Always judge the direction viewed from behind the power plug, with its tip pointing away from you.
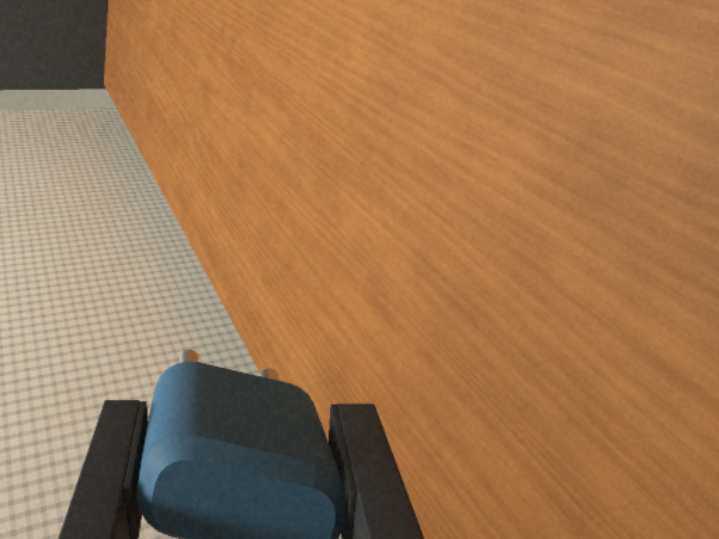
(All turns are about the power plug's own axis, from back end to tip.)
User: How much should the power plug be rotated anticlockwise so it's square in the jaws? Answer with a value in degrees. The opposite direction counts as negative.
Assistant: 15
